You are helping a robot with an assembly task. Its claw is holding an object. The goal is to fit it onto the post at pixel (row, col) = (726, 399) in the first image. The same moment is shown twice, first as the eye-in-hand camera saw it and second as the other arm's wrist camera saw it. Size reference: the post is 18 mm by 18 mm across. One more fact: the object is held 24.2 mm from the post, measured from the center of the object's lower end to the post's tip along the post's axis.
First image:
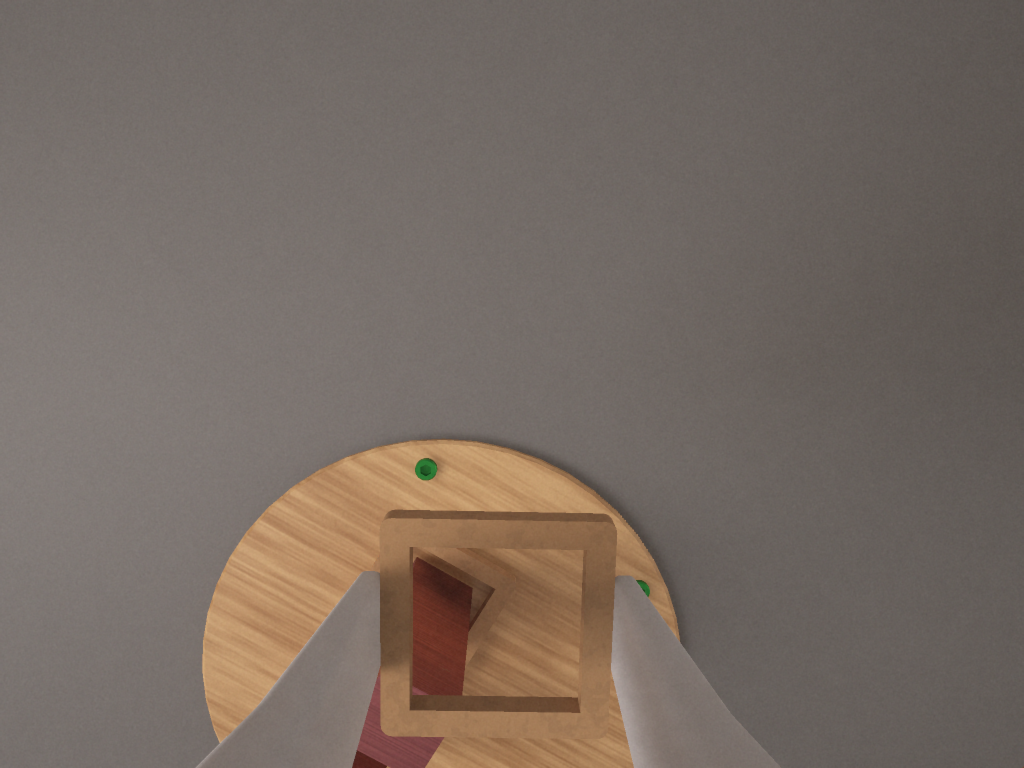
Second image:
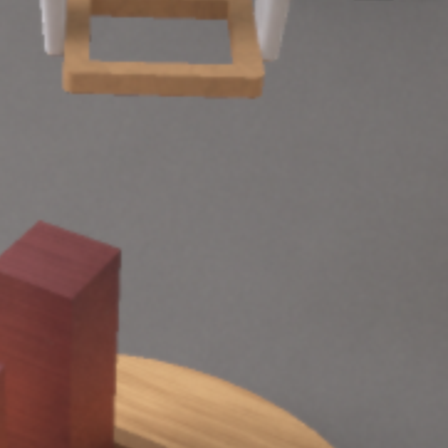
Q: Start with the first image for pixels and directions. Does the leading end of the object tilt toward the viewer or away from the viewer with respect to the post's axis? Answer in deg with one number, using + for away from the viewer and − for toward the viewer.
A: 0
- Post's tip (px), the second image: [55, 257]
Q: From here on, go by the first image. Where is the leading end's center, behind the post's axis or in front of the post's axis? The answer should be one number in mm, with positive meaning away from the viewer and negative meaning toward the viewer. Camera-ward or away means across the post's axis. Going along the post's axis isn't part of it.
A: -37.7
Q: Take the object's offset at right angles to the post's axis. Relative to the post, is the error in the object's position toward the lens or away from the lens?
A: Toward the lens
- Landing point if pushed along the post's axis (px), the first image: [498, 560]
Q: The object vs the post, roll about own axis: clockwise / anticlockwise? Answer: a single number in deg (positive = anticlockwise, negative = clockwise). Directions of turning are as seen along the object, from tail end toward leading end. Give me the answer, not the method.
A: 30
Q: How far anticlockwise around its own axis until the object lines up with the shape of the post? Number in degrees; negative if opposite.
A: -30
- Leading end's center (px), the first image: [496, 618]
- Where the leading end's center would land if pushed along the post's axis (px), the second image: [154, 158]
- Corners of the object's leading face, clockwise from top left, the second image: [68, 5], [248, 10], [262, 99], [63, 94]
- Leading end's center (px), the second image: [160, 50]
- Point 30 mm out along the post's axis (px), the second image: [55, 113]
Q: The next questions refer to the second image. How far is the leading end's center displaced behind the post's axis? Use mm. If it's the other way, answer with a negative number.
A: 35.8
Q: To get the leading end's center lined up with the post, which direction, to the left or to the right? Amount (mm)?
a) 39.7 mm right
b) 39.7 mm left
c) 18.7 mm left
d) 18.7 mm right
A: c
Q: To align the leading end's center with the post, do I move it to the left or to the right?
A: Left
